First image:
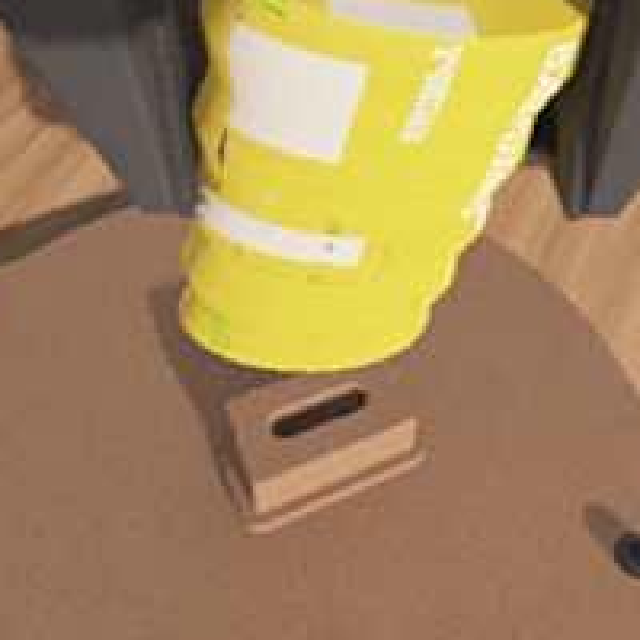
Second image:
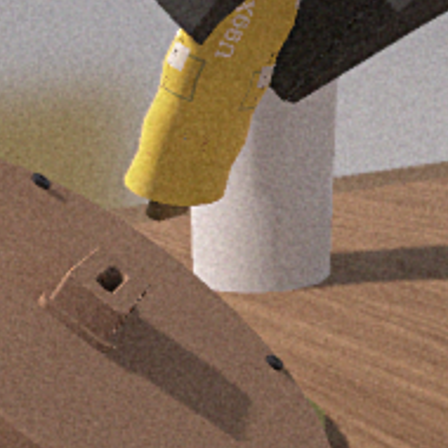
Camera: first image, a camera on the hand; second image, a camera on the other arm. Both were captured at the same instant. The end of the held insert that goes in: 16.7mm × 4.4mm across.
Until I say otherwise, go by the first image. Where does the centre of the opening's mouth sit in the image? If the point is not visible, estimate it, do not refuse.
(319, 409)

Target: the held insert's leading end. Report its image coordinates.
(300, 331)

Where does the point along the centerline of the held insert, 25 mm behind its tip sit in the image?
(331, 236)

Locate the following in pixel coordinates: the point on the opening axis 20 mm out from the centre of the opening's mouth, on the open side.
(319, 331)

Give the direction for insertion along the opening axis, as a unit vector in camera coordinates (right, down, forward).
[-0.04, 0.81, 0.59]

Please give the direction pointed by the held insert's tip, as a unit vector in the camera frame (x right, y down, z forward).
[-0.22, 0.66, 0.71]

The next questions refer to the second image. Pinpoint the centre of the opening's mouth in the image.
(112, 278)

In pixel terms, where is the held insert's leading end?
(166, 213)

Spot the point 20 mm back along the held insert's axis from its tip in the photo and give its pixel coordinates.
(197, 130)

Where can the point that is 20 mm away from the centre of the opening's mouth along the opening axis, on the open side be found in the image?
(160, 211)

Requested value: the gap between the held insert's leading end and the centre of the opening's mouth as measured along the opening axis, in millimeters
19.9 mm

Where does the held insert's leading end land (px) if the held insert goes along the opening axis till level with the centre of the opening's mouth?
(119, 278)

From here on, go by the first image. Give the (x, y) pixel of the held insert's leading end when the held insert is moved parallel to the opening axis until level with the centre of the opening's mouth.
(302, 409)

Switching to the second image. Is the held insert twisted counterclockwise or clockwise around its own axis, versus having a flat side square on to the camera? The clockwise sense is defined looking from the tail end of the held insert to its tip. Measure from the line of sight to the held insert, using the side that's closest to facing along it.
clockwise

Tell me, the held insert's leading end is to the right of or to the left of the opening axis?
right

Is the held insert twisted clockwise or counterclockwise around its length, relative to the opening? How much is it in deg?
clockwise, 16°

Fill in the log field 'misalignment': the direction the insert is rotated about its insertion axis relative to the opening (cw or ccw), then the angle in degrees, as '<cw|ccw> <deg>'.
cw 16

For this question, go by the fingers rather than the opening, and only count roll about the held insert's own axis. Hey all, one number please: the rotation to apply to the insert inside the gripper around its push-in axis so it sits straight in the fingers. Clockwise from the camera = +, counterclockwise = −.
9°

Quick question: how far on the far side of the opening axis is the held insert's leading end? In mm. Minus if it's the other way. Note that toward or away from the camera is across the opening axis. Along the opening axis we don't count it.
2.6

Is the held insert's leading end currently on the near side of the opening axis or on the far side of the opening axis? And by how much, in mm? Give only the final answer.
far side, 2.6 mm

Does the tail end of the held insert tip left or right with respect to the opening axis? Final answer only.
left

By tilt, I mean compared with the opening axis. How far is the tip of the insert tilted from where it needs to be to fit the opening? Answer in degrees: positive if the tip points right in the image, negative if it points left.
+15°

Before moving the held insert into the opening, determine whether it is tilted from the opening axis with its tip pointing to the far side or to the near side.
far side

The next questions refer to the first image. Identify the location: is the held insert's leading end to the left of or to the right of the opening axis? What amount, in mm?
left, 2.9 mm

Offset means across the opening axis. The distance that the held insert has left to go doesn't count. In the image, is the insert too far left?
Yes
